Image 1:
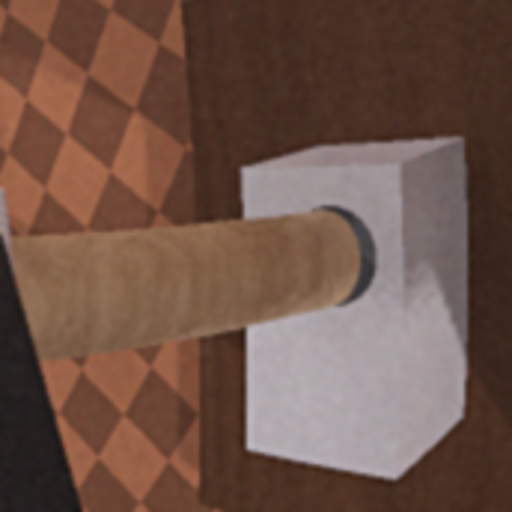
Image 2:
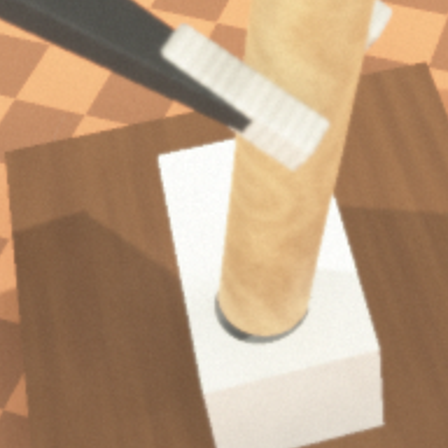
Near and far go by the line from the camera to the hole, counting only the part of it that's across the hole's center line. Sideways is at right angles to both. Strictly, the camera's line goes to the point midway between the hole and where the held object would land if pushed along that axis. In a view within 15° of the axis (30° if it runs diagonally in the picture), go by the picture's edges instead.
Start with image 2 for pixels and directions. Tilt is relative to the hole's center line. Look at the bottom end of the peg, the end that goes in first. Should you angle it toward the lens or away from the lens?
toward
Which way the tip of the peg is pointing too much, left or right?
It points too much to the left.
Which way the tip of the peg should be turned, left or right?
It should be turned to the right.
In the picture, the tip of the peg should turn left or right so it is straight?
right
